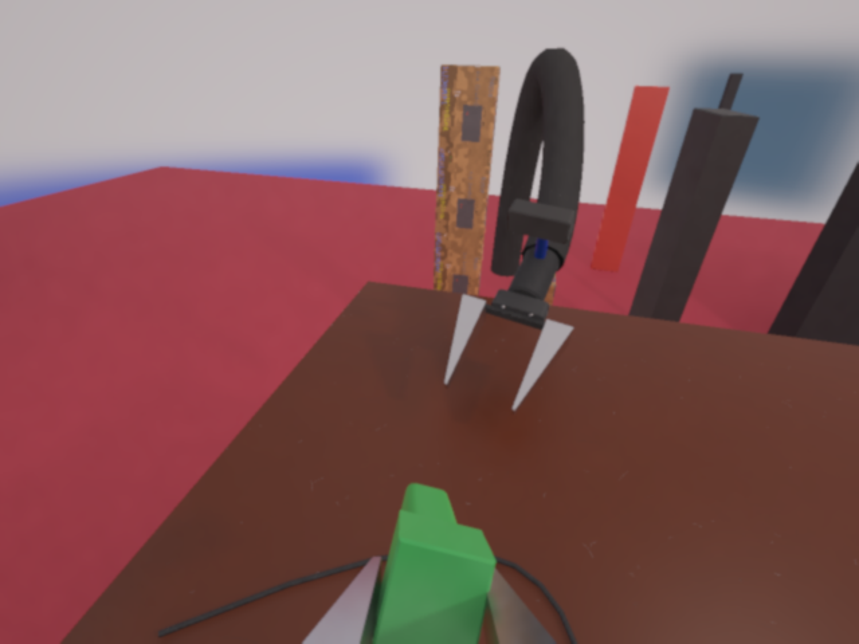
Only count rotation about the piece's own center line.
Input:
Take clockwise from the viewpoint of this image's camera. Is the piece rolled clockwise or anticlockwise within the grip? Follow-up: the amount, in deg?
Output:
Clockwise, 14 degrees

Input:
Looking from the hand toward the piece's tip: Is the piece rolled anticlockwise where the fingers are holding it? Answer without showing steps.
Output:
No

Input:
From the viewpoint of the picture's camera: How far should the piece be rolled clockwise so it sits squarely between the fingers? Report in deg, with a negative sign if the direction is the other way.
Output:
-14
